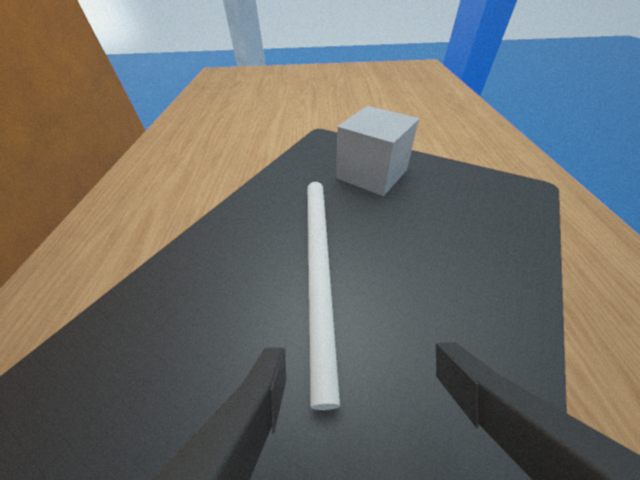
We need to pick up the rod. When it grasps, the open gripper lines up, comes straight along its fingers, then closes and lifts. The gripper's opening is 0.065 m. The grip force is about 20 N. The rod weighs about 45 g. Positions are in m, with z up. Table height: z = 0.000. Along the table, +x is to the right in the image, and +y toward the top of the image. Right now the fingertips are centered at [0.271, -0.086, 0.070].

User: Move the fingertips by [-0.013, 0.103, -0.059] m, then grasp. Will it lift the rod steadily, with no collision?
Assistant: Yes

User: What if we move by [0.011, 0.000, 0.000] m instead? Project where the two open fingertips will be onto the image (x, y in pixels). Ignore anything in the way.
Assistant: [311, 363] and [461, 359]

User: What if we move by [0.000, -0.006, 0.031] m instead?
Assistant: [273, 351] and [468, 346]

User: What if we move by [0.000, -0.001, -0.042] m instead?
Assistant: [294, 392] and [413, 389]

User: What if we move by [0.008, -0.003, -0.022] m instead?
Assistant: [307, 386] and [441, 382]

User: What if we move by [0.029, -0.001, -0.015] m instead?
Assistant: [351, 376] and [489, 372]

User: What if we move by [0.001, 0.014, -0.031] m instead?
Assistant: [295, 356] and [412, 352]
